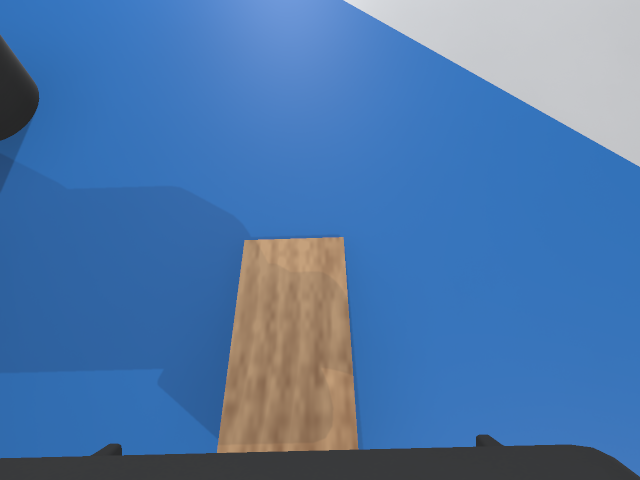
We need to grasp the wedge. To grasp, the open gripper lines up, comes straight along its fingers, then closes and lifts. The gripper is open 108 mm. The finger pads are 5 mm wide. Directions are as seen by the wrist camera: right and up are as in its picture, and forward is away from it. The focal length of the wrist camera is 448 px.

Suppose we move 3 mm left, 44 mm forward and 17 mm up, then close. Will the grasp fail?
No

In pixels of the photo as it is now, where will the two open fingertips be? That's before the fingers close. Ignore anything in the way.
[162, 356] and [430, 349]

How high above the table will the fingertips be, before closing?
15 mm

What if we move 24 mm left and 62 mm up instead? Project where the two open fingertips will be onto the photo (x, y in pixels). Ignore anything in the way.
[43, 248] and [396, 238]

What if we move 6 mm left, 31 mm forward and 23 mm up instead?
[141, 351] and [430, 343]

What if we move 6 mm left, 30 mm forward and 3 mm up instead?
[141, 404] and [431, 397]

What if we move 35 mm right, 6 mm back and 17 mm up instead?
[232, 402] and [603, 392]
